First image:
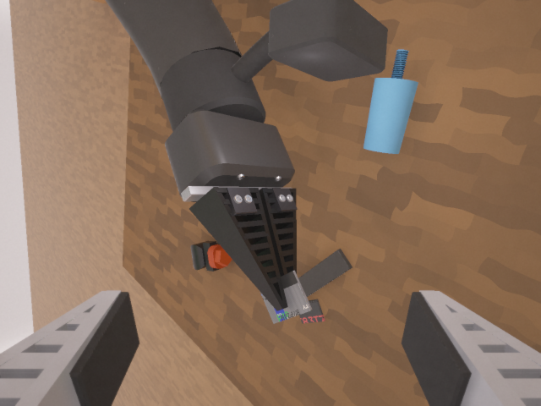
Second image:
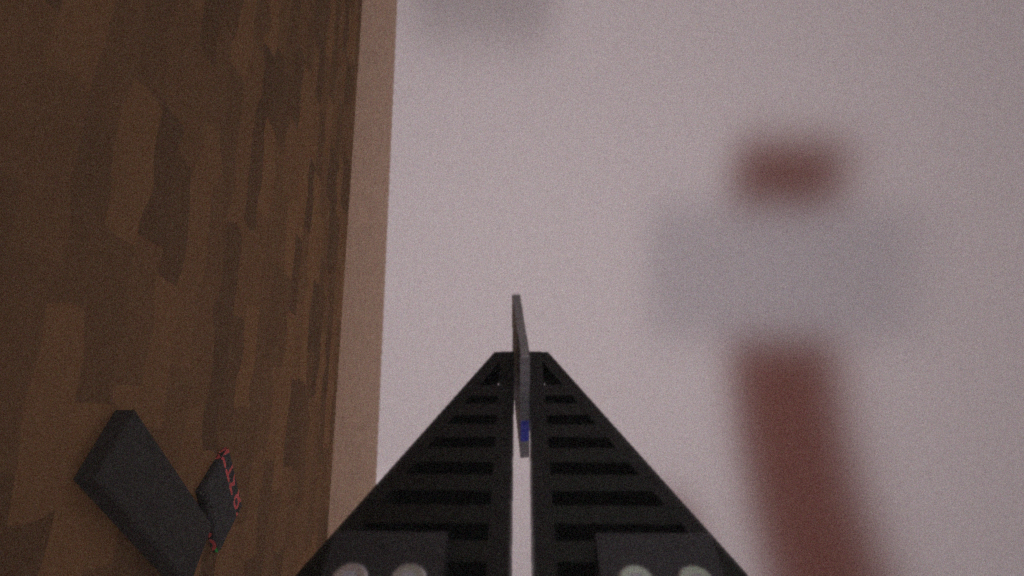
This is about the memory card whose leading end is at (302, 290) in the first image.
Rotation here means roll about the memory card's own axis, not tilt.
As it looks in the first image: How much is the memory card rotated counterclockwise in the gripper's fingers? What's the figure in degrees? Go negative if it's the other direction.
5
